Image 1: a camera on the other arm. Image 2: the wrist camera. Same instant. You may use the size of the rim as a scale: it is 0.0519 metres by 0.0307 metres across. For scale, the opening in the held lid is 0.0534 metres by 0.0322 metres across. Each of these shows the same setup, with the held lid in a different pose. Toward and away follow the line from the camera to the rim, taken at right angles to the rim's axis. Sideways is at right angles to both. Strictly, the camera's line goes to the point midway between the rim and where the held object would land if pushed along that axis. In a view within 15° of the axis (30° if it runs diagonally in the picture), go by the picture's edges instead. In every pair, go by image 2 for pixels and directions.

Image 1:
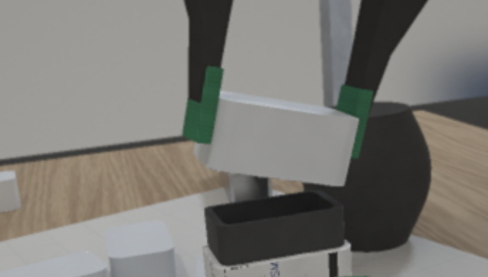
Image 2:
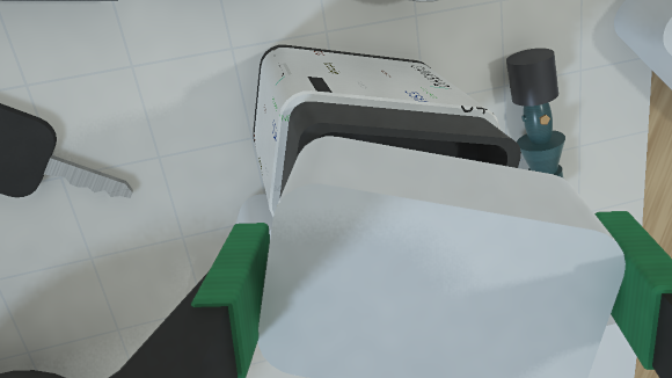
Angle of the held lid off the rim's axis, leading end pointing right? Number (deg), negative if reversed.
10.9
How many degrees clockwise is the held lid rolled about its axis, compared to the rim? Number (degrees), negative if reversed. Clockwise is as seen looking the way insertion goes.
0.9
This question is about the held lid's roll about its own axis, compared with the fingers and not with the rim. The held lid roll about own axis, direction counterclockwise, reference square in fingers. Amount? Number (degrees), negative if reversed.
-12.5
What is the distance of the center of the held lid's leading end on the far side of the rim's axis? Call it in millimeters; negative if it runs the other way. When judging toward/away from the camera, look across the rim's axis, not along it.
1.9
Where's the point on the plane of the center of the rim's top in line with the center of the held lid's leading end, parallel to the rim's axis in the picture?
[405, 205]
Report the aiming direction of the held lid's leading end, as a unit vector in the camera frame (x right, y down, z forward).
[0.01, -0.34, 0.94]

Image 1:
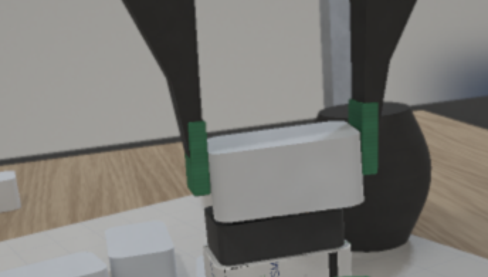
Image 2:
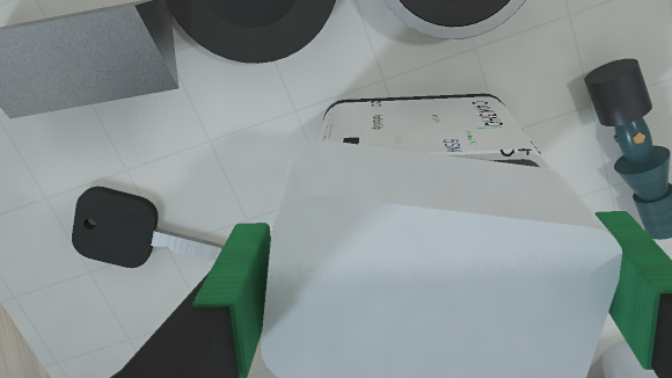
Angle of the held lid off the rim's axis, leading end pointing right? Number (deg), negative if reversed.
-1.3
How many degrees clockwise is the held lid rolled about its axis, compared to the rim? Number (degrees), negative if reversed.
10.7
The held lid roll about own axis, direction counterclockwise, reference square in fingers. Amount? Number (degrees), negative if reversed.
-10.8
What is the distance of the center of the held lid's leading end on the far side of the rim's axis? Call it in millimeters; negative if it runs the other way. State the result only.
-7.3
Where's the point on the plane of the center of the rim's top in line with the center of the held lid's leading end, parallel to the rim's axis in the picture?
[420, 228]
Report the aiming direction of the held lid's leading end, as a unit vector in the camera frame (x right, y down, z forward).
[-0.04, -0.37, 0.93]

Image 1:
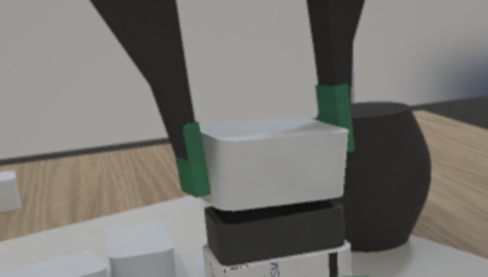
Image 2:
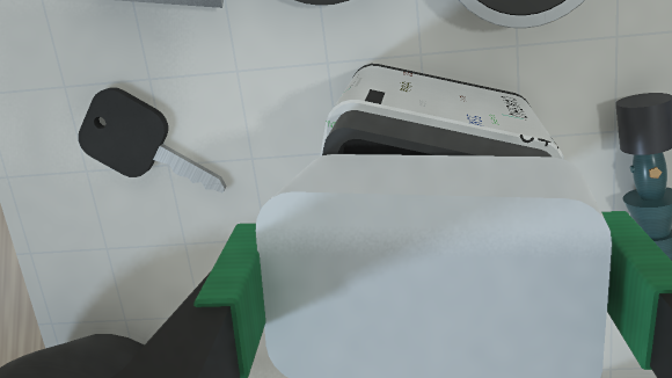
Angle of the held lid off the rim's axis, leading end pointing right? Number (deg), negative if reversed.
5.9
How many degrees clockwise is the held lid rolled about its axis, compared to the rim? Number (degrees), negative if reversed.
-13.5
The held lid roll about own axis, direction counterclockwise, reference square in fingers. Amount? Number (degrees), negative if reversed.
-0.4
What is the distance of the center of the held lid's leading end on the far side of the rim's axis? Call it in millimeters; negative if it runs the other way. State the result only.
2.7
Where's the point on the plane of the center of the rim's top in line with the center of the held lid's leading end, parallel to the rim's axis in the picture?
[438, 229]
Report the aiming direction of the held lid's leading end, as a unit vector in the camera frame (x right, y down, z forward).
[0.18, -0.27, 0.95]
